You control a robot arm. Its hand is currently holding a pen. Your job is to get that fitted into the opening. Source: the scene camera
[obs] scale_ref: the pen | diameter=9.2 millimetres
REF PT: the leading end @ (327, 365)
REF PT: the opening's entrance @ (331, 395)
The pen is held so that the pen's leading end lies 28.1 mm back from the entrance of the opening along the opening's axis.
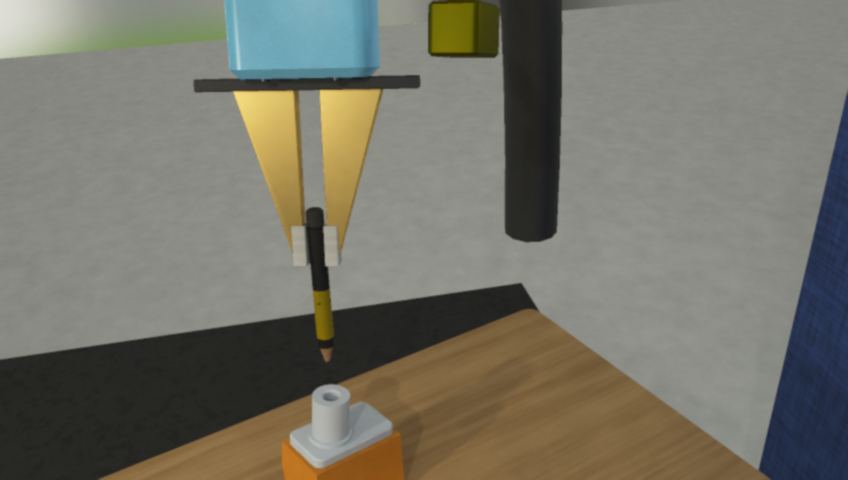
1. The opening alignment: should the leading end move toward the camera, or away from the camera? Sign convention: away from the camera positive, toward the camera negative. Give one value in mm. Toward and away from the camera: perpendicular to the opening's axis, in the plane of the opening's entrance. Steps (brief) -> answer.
Leading end at (327, 365), opening at (331, 395)
Gap along the axis ≈ 28.1 mm
Pushed straight in, it lands at (327, 407)
Its miss has a component of 12.1 px toward the camera
Scale that way ≈ 1.03 px/mm
Offset = 12.1 / 1.03 = 11.7 mm
Answer: 11.7
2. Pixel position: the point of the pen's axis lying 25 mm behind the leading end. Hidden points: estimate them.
(324, 325)
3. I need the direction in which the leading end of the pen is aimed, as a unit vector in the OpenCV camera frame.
[0.03, 0.92, 0.38]
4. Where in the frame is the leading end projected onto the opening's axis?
(332, 354)
